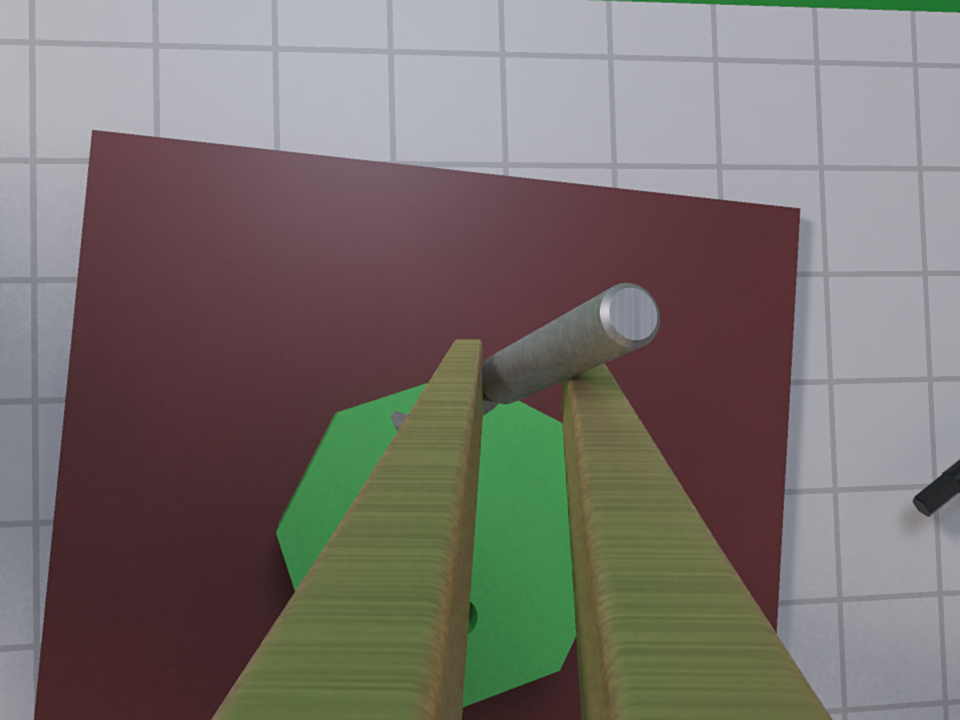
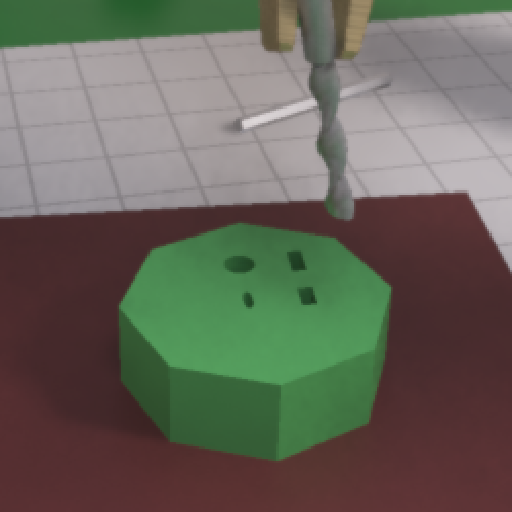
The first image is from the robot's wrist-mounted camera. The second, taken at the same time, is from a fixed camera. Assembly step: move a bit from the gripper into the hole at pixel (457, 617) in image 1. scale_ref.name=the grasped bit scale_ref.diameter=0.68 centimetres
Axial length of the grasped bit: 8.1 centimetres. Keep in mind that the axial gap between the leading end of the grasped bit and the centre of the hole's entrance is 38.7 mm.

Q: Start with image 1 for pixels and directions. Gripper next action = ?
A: Tilt the bit's tail end 11.4° left and 8.7° toward the bottom of the picture, pivoting on its leading end. Shift the bit 14.2 mm right and 39.3 mm toward the bottom of the picture. Then slide it straight in.
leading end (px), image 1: (405, 427)
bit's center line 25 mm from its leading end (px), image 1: (453, 403)
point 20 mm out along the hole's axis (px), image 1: (472, 637)
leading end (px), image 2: (340, 213)
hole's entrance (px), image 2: (239, 264)
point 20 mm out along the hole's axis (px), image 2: (241, 200)
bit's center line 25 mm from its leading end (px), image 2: (329, 130)
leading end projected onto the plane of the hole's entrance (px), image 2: (330, 348)
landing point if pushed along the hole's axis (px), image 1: (389, 425)
